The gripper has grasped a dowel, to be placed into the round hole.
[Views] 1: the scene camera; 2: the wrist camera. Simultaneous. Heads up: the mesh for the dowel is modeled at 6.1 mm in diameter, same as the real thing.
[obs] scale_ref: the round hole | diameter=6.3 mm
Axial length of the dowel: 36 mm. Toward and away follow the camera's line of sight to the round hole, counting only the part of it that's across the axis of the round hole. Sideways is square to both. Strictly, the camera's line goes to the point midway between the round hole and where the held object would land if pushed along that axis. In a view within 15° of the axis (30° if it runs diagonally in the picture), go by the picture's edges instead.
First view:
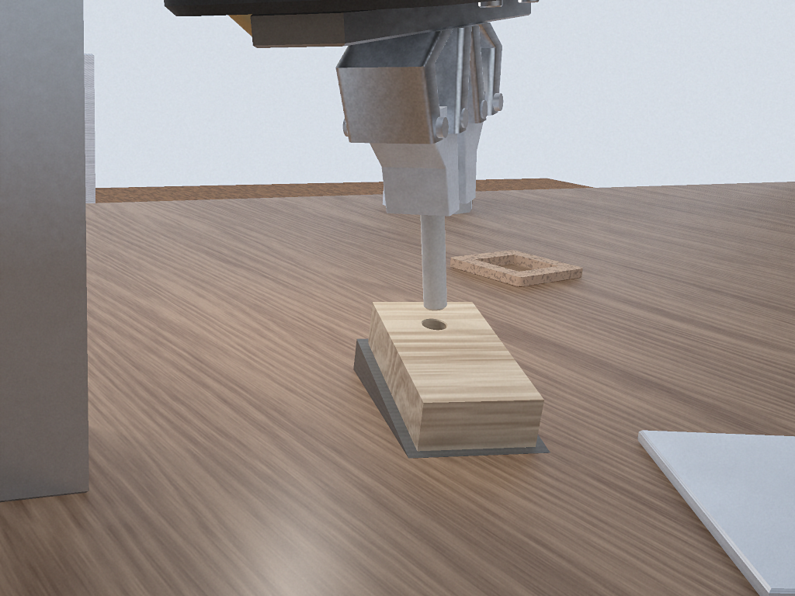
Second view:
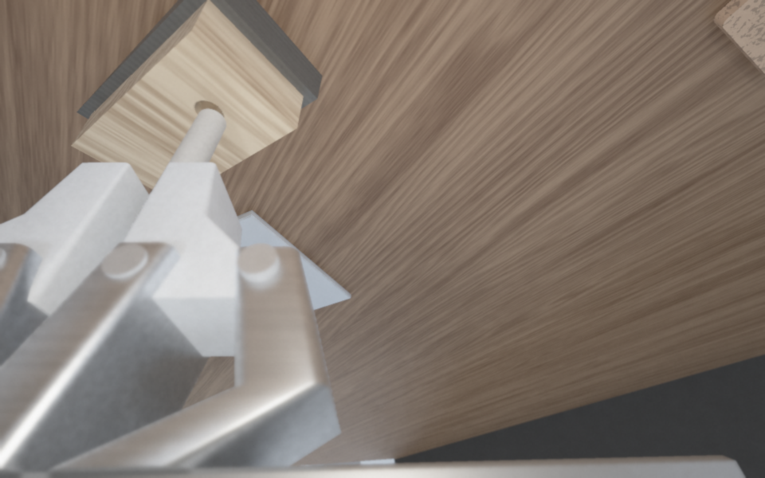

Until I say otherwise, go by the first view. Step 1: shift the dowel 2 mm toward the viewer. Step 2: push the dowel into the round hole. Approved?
No. Swing the dowel's back end 9 deg to the right and 4 deg toward the viewer, pivoting on its tip. Then make that move, and guide it straight in.
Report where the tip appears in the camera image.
(435, 307)
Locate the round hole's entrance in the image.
(434, 324)
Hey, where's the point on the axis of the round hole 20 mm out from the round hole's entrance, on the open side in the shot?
(444, 251)
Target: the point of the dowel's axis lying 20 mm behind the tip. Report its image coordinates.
(433, 232)
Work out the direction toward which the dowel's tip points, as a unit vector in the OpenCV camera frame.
[0.04, 0.95, 0.31]
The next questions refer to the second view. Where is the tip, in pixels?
(213, 119)
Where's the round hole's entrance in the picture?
(208, 112)
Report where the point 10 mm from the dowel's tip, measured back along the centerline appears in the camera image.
(199, 144)
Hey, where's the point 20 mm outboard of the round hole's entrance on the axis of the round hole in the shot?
(183, 177)
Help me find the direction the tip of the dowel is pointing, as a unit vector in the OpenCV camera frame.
[-0.02, -0.75, 0.66]
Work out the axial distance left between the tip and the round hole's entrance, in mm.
4 mm
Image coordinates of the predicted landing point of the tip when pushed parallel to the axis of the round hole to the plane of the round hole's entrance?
(216, 109)
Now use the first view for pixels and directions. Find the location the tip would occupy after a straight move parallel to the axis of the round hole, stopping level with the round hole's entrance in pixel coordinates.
(433, 320)
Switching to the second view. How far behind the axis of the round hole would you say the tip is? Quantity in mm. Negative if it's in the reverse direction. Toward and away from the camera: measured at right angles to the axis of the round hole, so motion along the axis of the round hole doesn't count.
-2
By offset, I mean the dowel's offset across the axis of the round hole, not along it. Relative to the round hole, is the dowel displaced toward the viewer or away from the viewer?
Toward the viewer
